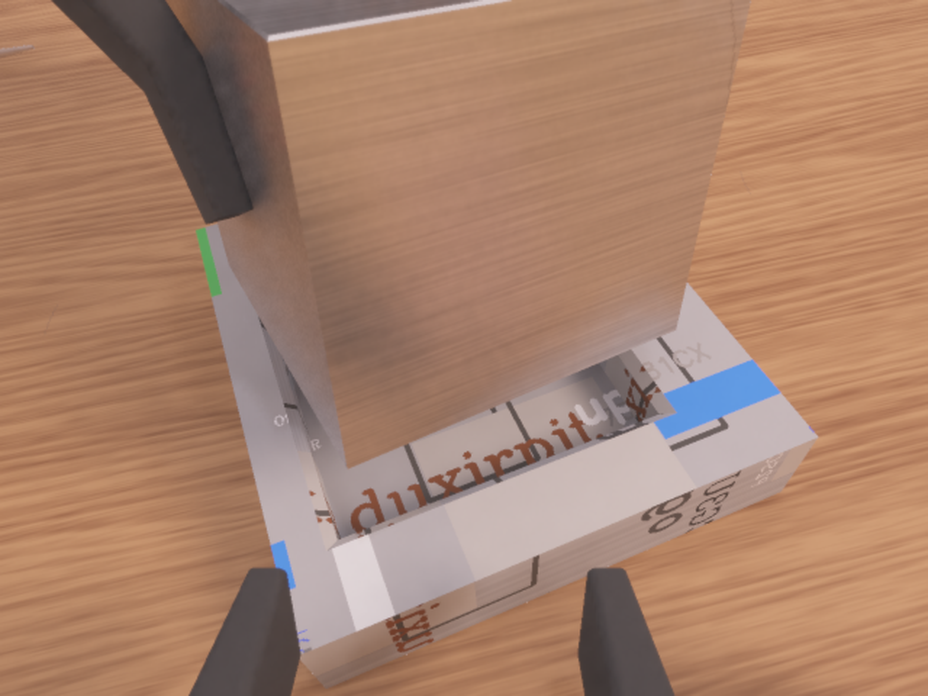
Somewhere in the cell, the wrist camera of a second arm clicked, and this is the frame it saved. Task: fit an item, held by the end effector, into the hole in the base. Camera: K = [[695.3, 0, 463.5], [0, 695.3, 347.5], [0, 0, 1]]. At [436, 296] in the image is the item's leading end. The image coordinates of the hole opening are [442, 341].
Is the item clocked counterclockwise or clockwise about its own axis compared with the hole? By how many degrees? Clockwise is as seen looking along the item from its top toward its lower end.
counterclockwise, 8 degrees
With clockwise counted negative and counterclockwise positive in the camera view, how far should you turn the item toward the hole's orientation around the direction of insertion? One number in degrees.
-8°
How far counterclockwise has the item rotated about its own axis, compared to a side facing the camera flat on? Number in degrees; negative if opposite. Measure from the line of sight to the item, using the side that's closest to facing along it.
27
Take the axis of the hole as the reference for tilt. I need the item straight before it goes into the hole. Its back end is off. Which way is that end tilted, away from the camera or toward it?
Away from the camera.
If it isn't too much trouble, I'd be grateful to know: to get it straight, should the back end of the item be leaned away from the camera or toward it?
Toward
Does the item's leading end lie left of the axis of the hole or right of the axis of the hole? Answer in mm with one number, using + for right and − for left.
0
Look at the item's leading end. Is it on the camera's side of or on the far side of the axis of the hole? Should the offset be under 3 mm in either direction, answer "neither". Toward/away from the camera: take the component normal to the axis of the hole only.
neither
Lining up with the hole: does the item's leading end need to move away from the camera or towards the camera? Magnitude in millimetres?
0 mm
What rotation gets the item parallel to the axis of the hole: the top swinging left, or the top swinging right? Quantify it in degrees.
left, 3 degrees
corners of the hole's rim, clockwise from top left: [259, 285], [518, 205], [661, 408], [335, 535]
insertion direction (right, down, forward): [0.05, 0.62, 0.79]
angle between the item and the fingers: 29 degrees
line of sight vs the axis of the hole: 39 degrees
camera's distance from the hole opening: 13.5 cm
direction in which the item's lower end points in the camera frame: [0.02, 0.77, 0.64]
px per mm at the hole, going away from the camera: 4.0
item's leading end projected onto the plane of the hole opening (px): [442, 341]
